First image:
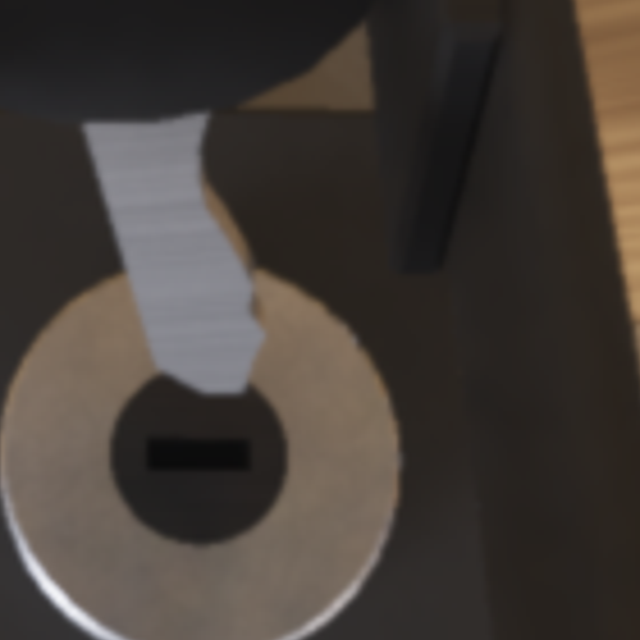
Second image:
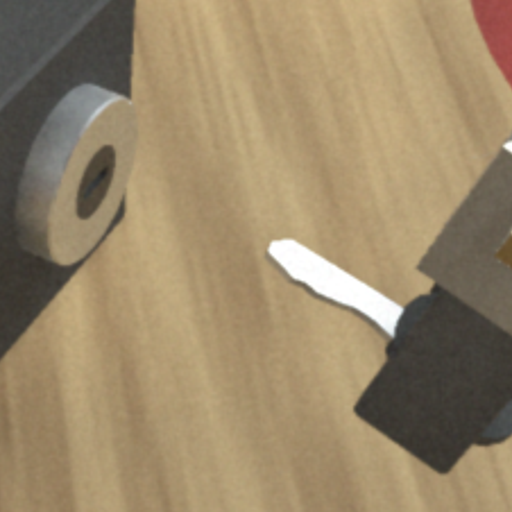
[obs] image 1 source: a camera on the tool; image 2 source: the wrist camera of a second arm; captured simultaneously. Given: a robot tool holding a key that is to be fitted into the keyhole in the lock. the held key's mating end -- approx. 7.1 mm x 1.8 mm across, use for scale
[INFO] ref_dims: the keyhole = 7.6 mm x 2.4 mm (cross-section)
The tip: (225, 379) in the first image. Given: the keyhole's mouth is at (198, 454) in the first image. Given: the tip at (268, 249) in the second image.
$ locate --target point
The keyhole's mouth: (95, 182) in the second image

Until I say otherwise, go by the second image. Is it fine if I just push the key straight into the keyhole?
No. Tilt the key's rear end 10 degrees toward the top of the picture and 27 degrees toward the viewer, pivoting on its tip. Then guide it straight in.
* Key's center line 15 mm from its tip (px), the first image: (182, 213)
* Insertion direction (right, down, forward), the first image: [0.02, 0.32, 0.95]
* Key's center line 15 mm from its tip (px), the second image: (347, 298)
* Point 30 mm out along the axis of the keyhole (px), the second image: (260, 246)
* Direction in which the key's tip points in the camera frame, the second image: [-0.84, -0.52, -0.15]
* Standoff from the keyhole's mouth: 31.4 mm
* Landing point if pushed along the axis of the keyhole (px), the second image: (95, 182)
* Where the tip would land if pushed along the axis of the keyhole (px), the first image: (198, 454)
